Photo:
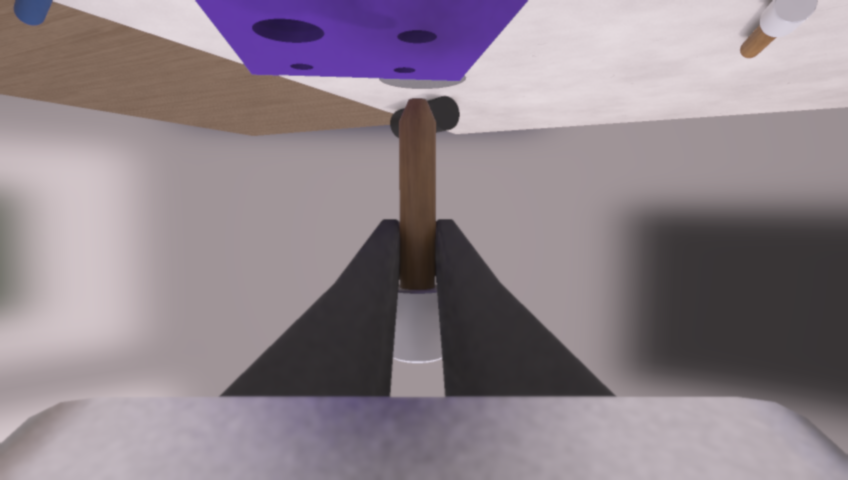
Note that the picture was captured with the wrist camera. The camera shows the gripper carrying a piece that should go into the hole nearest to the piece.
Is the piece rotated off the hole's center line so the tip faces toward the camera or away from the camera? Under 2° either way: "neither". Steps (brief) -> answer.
Tip at [417, 99]
50 mm back along its center line: [417, 290]
If it were straight, that would be at [417, 290]
The difference has a component of 0.0 px toward the camera
At about 0.63 px/mm, that's 0.0 / 0.63 = 0.0 mm
Its rear end leans asin(0.0 / 50) = 0° that way
=> neither
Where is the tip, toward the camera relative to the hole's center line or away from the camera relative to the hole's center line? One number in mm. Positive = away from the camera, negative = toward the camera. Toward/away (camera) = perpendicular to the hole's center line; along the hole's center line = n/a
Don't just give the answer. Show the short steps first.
Tip at [417, 99], hole at [417, 36]
Gap along the axis ≈ 16.8 mm
Pushed straight in, it lands at [417, 33]
Its miss has a component of 3.7 px toward the camera
Scale that way ≈ 1.3 px/mm
Offset = 3.7 / 1.3 = 2.8 mm
=> -2.8
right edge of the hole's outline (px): [437, 36]
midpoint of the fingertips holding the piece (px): [417, 242]
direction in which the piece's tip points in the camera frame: [0.00, -1.00, -0.07]
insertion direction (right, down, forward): [0.00, -1.00, -0.08]
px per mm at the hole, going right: 3.8
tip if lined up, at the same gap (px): [417, 102]
